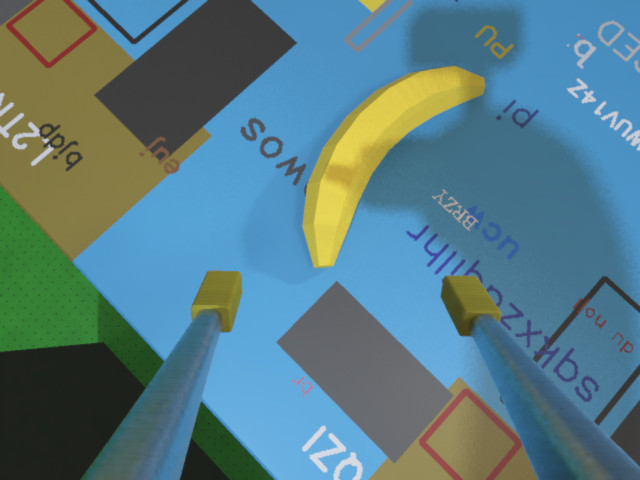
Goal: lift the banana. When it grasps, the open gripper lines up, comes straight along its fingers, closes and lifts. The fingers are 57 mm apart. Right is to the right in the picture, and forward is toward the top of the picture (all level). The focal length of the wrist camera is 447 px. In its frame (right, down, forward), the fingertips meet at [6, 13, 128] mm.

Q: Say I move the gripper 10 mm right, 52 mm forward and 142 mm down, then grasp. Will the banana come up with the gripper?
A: Yes.

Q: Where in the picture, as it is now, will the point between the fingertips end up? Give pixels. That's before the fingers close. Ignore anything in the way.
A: [340, 219]

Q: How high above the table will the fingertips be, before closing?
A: 8 mm

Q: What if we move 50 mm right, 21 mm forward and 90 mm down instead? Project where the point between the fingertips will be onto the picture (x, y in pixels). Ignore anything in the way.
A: [428, 257]

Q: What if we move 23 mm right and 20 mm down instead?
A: [408, 289]

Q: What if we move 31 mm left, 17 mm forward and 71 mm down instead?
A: [261, 260]

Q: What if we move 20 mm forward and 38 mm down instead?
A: [334, 241]
